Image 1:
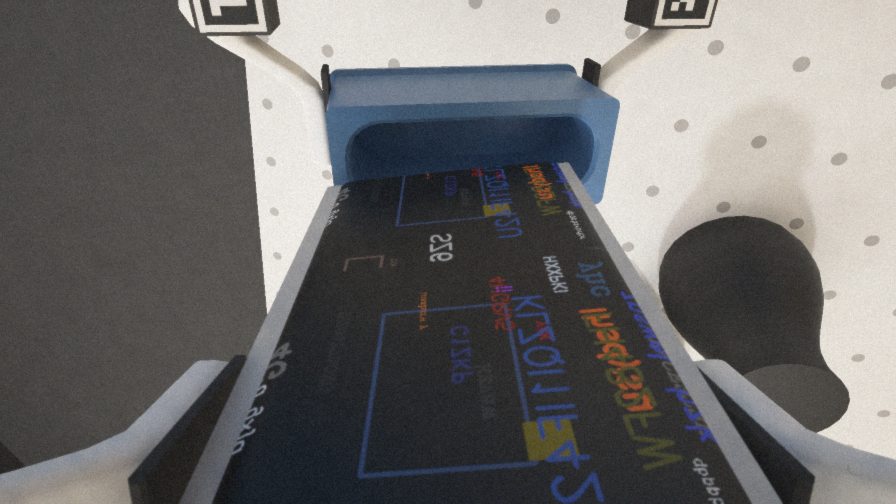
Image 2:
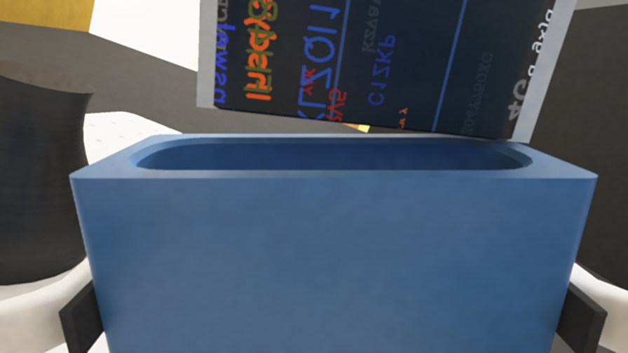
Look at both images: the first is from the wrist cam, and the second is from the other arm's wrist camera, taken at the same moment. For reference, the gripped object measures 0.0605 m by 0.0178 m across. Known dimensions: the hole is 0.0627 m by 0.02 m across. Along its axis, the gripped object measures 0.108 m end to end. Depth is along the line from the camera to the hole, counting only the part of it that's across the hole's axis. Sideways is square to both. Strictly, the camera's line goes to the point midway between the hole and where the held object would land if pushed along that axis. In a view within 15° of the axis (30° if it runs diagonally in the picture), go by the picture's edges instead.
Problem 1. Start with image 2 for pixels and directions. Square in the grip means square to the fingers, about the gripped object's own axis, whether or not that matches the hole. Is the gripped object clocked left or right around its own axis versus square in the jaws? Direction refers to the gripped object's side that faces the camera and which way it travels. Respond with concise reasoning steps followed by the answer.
Across its tip, its midline runs from (200,99) to (501,133)
Square in the fingers, that would run from (204,97) to (510,137)
So it's rolled about 6° right
Final answer: right
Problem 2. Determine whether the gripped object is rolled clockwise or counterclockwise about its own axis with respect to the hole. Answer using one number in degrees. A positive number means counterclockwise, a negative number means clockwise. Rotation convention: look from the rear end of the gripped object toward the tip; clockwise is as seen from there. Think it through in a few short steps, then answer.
Across its tip, its midline runs from (200,99) to (501,133)
Matched to the hole, that would run from (204,97) to (510,137)
So it's rolled about 6° counterclockwise
Final answer: 6
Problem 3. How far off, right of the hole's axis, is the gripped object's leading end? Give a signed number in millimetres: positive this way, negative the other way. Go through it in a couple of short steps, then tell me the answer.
Tip at (360,117), hole at (328,150)
Gap along the axis ≈ 4.2 mm
Pushed straight in, it lands at (359,138)
Its miss has a component of 30.6 px right
Scale that way ≈ 5.45 px/mm
Offset = 30.6 / 5.45 = 5.6 mm
Final answer: 5.6
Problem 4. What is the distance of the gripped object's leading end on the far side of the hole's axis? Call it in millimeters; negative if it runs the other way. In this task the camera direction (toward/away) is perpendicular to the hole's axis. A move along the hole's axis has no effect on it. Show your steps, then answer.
Image 2: tip at (360,117), hole at (328,150)
Image 1: tip at (451,203), hole at (475,160)
Let g be the gap along the axis, d the offset away from image 2's camera, and s the offset to the right in image 2
s ≈ 5.6 mm
In image 2 it looks 6.5 mm out along the axis: 0.97 g + 0.25 d - 0.01 s = 6.5
In image 1 it looks 6.5 mm out along the axis: 0.41 g + 0.75 d - 0.52 s = 6.5
Solving: g = 4.1 mm, d = 10.3 mm
Final answer: 10.3
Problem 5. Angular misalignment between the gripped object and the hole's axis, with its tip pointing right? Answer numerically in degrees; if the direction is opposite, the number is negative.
-7
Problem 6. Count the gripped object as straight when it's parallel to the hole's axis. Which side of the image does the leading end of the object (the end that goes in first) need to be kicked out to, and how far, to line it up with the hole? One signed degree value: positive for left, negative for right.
-7°
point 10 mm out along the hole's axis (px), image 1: (484,175)
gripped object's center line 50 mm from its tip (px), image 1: (459,332)
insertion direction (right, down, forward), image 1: [-0.13, -0.51, 0.85]
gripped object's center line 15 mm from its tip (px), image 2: (374,35)
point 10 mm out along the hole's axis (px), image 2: (329,90)
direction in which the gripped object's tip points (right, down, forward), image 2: [-0.13, 0.94, 0.32]
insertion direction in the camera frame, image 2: [0.00, 0.95, 0.31]
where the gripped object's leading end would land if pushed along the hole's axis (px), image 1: (449,196)
